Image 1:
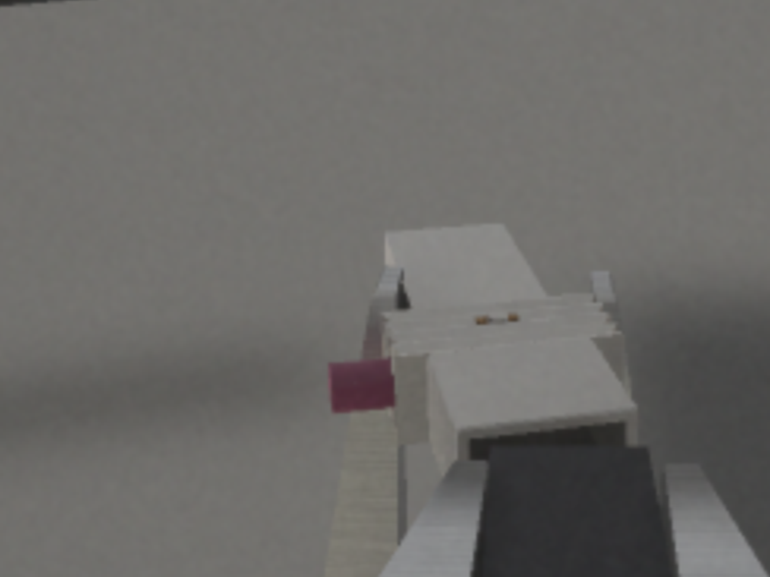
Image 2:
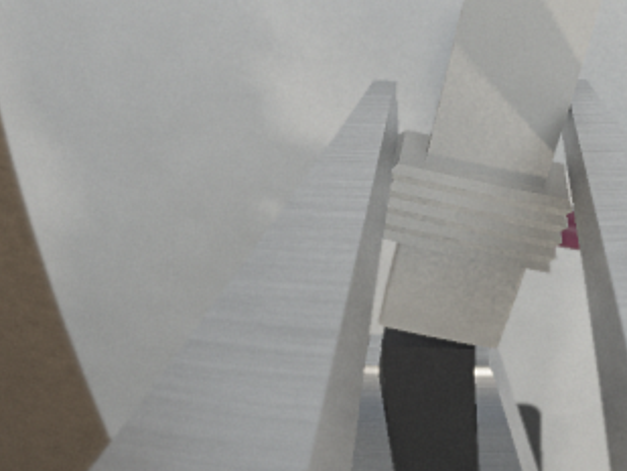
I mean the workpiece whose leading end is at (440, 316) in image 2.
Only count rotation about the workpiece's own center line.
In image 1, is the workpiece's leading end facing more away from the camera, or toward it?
Toward
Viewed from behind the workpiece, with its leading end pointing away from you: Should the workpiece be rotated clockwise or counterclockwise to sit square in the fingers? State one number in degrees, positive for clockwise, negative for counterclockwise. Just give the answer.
-1
